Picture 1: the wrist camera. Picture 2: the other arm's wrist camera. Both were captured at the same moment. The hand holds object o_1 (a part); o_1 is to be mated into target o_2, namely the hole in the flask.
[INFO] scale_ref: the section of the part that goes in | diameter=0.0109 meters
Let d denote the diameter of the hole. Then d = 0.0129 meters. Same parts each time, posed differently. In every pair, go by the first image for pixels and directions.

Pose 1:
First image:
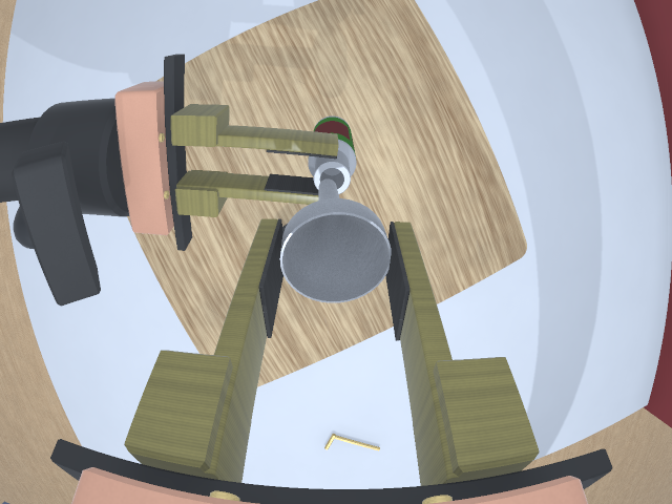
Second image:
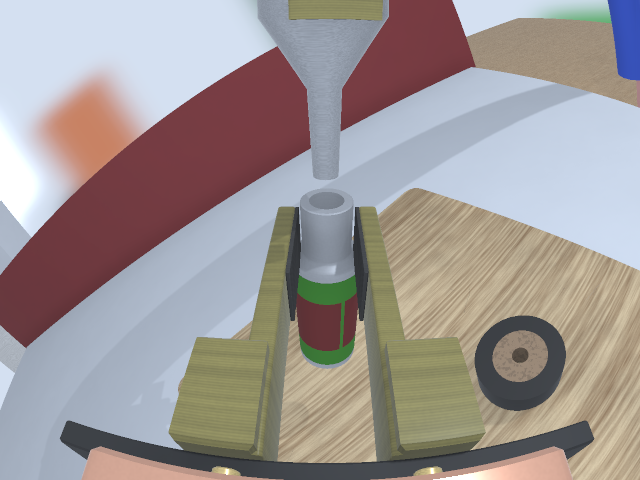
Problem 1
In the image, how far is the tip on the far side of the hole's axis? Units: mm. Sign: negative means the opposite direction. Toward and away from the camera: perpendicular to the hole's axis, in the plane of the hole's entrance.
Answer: -0.5

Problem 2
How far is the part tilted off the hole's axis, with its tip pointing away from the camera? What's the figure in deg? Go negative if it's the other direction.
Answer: 0
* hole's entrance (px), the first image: [332, 179]
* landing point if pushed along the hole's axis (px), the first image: [327, 178]
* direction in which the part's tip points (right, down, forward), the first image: [-0.09, -0.57, 0.82]

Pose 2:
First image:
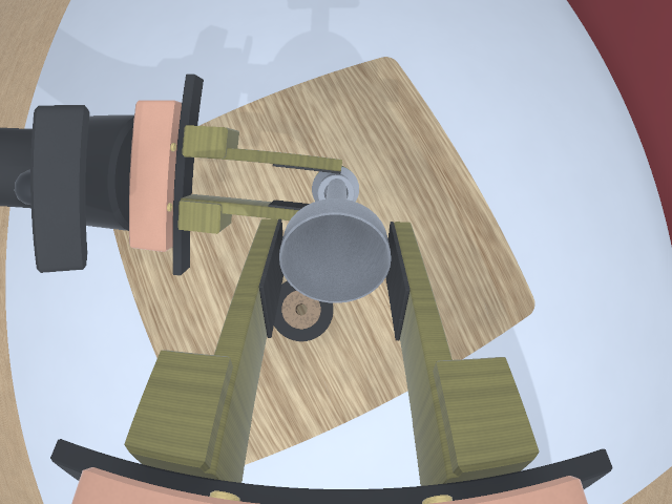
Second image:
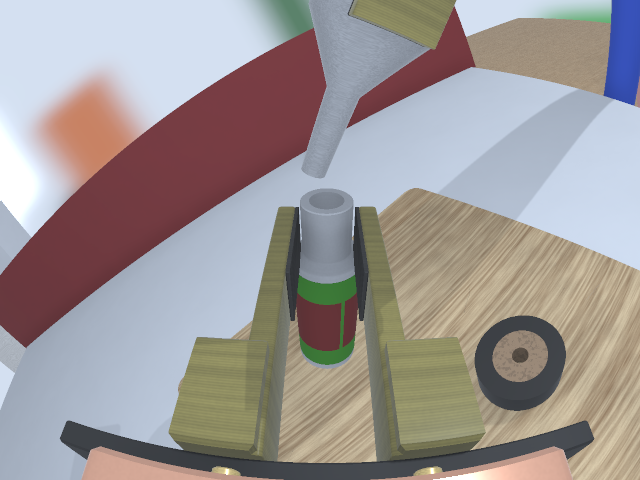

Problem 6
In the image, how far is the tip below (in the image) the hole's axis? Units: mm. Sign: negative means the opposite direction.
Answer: -4.6

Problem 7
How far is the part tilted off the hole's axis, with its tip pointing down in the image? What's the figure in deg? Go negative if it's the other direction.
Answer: -20
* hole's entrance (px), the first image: [336, 193]
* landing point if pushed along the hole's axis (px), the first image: [336, 184]
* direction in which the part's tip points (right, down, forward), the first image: [-0.01, -0.57, 0.82]

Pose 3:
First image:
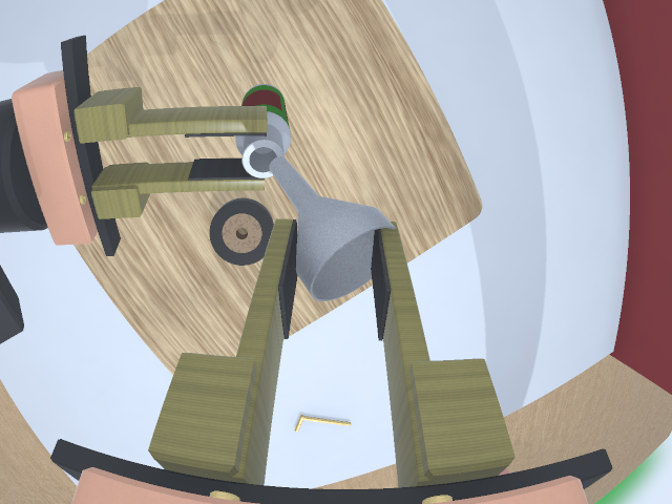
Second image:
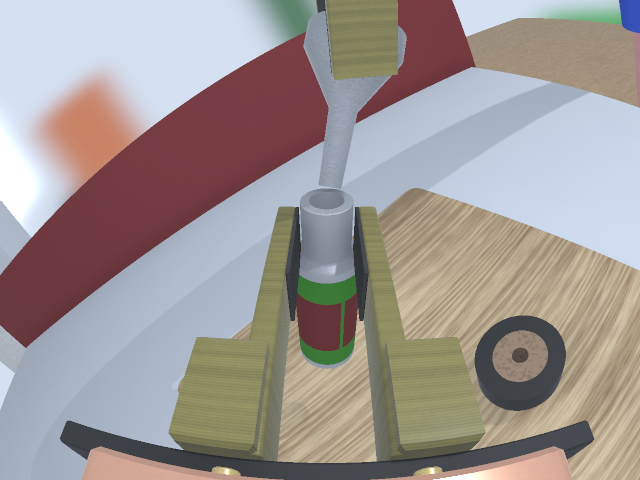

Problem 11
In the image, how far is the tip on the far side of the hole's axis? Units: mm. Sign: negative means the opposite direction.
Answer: +1.8

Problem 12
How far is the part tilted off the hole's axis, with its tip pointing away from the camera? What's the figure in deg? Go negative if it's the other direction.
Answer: -13
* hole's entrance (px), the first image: [263, 160]
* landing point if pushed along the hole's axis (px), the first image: [277, 162]
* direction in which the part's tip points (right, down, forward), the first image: [-0.55, -0.71, 0.45]

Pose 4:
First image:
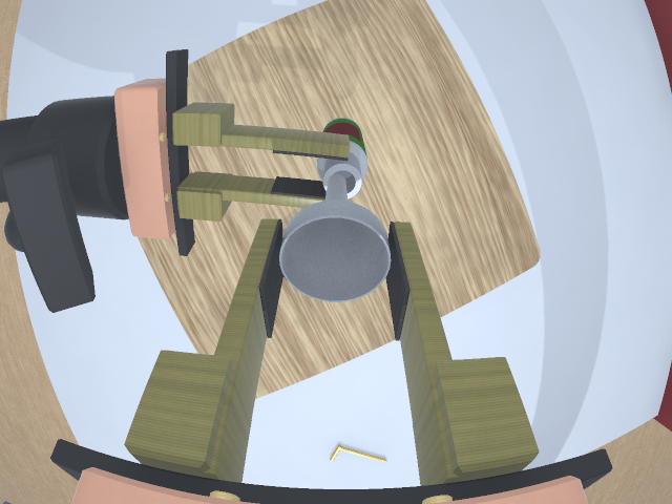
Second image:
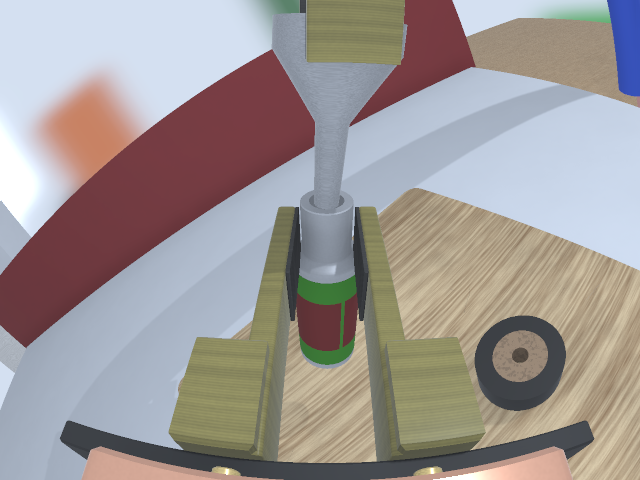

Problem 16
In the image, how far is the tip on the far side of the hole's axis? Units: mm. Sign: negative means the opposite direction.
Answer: -0.5

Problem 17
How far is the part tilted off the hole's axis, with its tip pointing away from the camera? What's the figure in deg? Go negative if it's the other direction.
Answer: -4
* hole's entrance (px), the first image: [342, 182]
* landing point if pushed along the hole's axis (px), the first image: [336, 181]
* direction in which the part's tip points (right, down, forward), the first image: [0.00, -0.61, 0.79]

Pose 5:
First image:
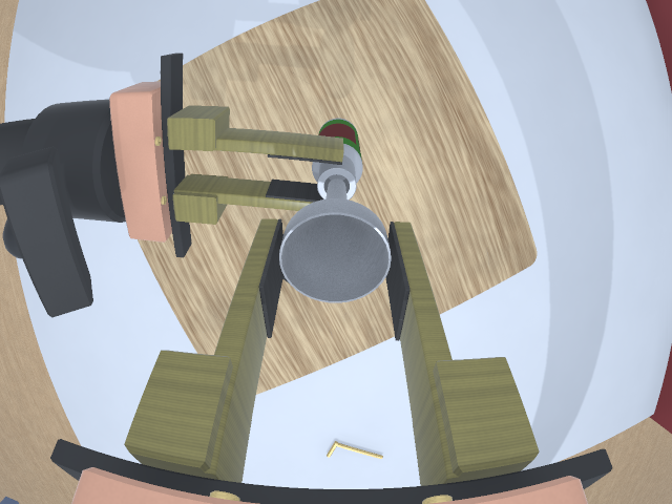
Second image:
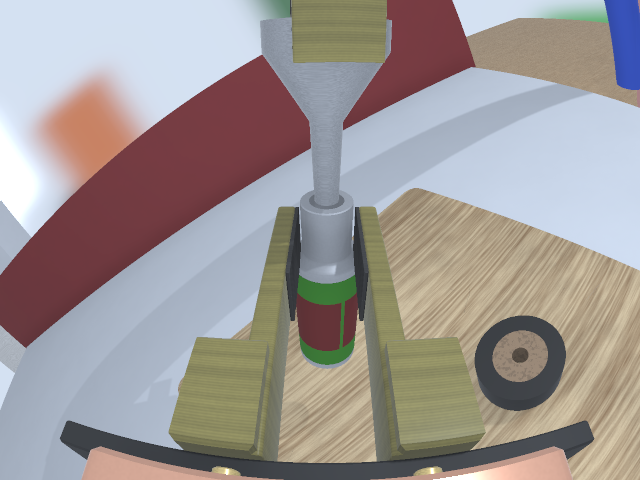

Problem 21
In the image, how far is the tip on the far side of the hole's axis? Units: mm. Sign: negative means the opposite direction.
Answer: 0.0

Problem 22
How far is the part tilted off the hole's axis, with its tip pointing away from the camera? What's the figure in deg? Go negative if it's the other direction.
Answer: 0
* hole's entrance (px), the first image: [336, 186]
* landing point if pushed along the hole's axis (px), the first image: [336, 186]
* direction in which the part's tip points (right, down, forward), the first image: [-0.01, -0.57, 0.82]

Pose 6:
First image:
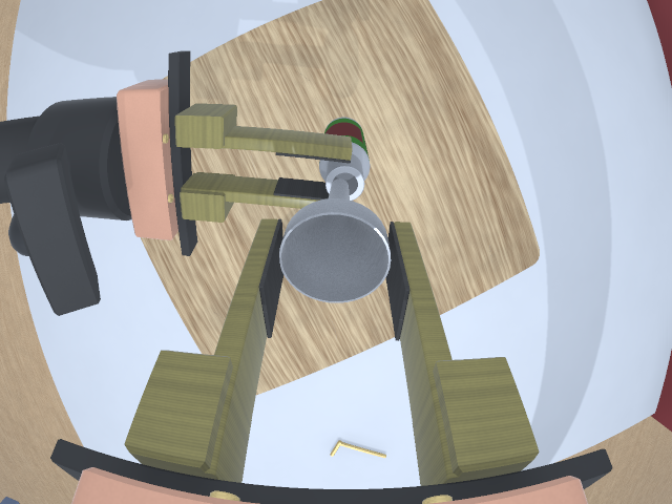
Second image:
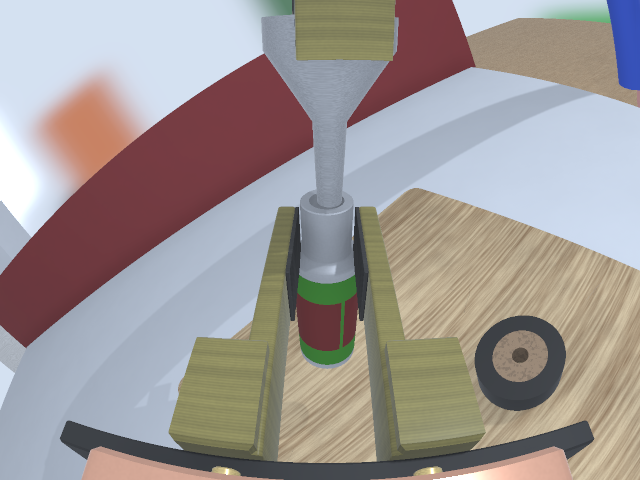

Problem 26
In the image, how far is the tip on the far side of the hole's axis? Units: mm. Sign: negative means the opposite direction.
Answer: +0.6

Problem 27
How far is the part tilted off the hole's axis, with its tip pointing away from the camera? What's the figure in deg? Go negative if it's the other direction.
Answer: 0
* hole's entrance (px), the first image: [345, 184]
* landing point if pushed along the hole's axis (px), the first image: [339, 185]
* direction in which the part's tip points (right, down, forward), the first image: [0.02, -0.57, 0.82]
